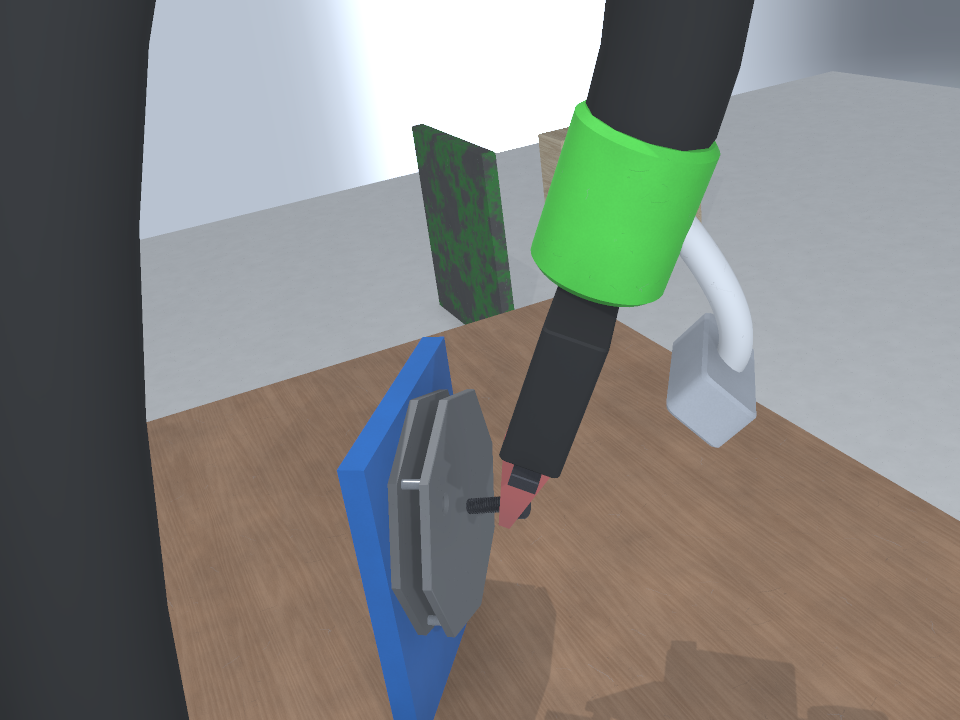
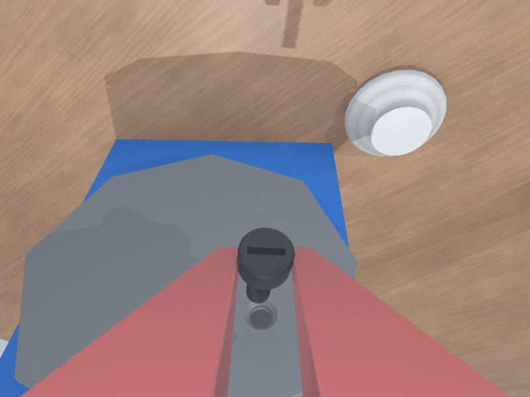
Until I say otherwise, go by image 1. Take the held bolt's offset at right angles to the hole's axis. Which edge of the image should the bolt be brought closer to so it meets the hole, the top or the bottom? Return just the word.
top

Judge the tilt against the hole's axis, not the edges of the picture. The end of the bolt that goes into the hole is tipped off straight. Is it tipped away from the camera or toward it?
away

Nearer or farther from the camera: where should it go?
nearer

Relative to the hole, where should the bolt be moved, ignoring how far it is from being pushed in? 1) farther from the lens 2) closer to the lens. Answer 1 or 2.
2

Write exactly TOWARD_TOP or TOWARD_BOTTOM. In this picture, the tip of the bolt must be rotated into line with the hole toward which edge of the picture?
TOWARD_TOP
